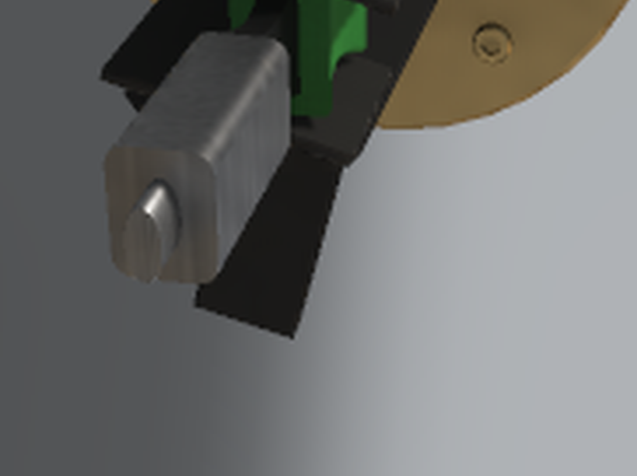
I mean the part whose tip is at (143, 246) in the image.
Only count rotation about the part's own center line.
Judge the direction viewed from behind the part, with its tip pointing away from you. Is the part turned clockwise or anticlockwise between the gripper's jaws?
clockwise

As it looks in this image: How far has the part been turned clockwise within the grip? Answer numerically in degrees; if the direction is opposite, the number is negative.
-15
